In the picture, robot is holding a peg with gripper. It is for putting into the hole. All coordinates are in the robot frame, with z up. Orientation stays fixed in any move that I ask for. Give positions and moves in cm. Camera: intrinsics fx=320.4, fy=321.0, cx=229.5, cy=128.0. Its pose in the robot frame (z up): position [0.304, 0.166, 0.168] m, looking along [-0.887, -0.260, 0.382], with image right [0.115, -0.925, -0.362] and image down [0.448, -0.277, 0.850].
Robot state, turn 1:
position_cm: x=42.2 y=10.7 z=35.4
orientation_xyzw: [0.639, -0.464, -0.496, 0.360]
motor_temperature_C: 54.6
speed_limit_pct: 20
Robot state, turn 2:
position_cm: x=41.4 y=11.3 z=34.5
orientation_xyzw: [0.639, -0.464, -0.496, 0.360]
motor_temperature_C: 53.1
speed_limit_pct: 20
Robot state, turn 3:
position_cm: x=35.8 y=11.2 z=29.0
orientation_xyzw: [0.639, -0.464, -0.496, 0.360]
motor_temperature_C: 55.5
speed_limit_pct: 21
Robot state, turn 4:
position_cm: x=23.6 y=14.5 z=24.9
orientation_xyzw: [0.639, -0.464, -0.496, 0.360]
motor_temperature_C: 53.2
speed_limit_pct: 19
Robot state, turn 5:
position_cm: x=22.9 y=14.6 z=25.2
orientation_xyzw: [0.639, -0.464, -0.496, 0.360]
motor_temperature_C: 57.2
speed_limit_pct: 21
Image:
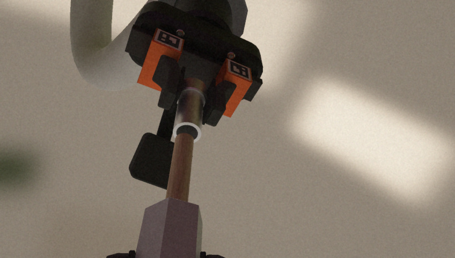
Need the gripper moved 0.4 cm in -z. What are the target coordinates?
x=22.9 y=14.6 z=24.8

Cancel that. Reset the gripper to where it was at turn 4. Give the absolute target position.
x=23.6 y=14.5 z=24.9
